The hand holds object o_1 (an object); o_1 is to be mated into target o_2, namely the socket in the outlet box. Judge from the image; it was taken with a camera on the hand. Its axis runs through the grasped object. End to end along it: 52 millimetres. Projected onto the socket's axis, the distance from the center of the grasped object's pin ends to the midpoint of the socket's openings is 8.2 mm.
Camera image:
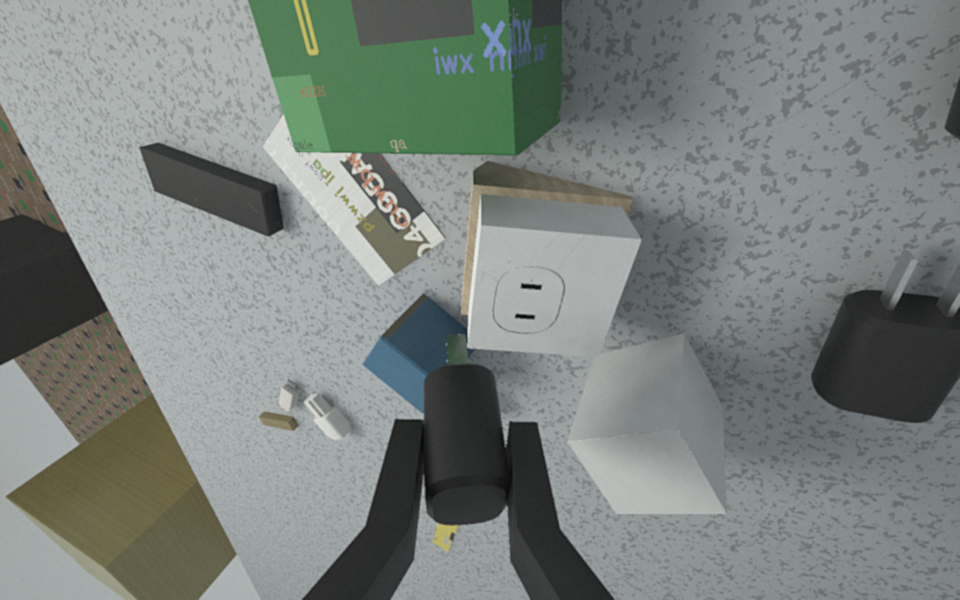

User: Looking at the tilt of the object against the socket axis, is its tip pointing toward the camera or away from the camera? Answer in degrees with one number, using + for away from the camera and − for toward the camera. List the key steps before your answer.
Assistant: If it were straight, the object would be seen about 44° from end-on
It's seen about 52° from end-on
Its tail end leans 52 - 44 = 8° away from the camera, so its tip points toward the camera
Answer: -8
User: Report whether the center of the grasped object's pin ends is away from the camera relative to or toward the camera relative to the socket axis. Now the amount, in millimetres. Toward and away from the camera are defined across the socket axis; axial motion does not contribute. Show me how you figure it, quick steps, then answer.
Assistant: Tip at (455, 347), socket at (528, 302)
Gap along the axis ≈ 8.2 mm
Pushed straight in, it lands at (456, 331)
Its miss has a component of 27.1 px away from the camera
Scale that way ≈ 2.24 px/mm
Offset = 27.1 / 2.24 = 12.1 mm
Answer: away, 12.1 mm
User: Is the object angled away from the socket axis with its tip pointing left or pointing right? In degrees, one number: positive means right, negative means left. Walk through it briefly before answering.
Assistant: Tip at (455, 347)
50 mm back along its center line: (467, 500)
If it were straight, that would be at (446, 488)
The difference has a component of 18.7 px right
At about 3.97 px/mm, that's 18.7 / 3.97 = 4.7 mm
Its tail end leans asin(4.7 / 50) = 5° that way, so its tip points left
Answer: -5
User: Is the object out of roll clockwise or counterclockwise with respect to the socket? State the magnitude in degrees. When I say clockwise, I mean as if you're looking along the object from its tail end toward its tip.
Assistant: counterclockwise, 3 degrees
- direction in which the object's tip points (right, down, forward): [-0.10, -0.71, 0.70]
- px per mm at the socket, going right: 3.0
